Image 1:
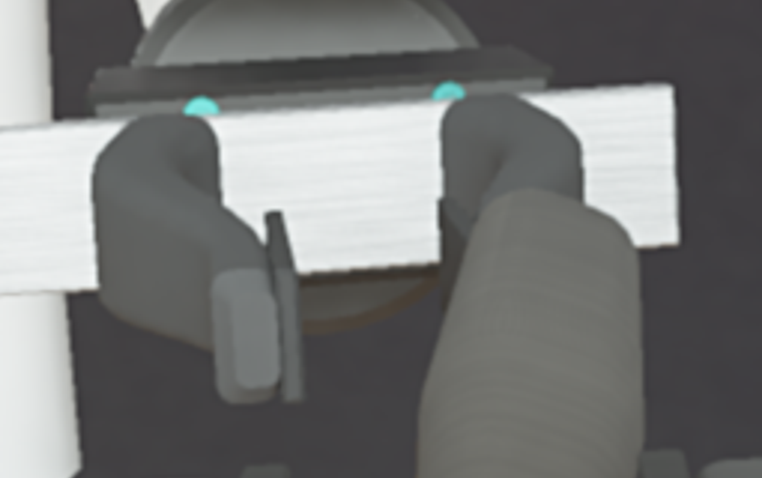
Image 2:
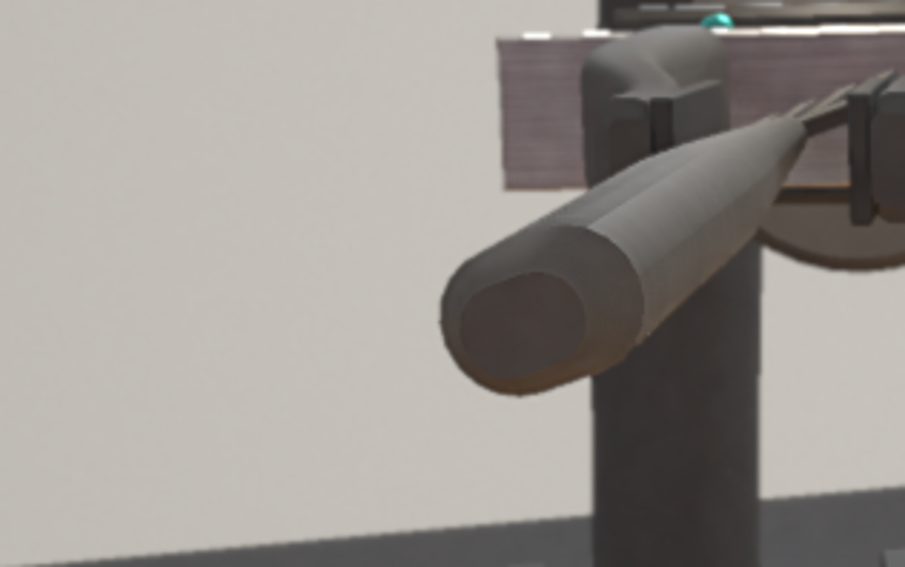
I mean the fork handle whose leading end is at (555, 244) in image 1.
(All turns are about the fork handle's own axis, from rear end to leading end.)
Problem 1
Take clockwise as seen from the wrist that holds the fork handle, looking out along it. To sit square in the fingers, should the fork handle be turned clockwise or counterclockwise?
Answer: counterclockwise
